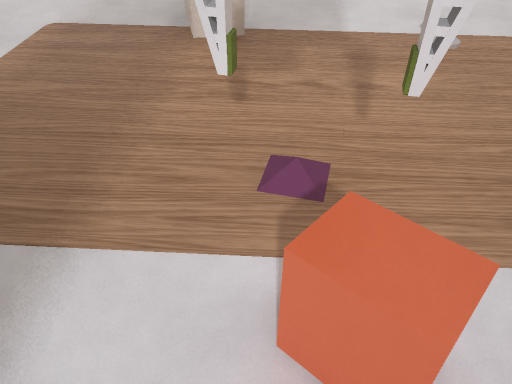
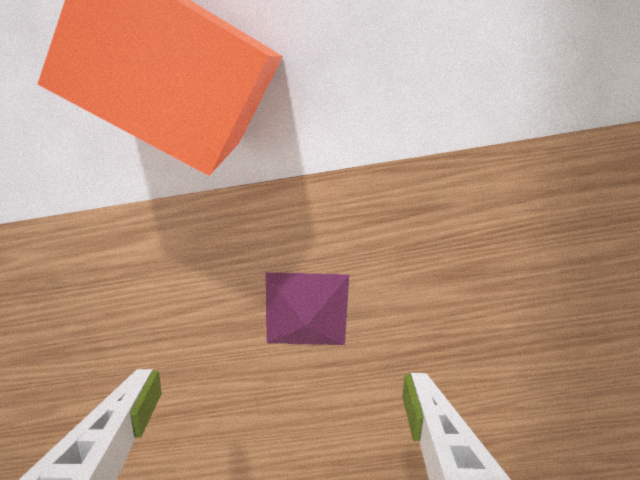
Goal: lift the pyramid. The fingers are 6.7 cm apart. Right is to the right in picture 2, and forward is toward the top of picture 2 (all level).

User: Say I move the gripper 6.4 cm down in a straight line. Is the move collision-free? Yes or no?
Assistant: No
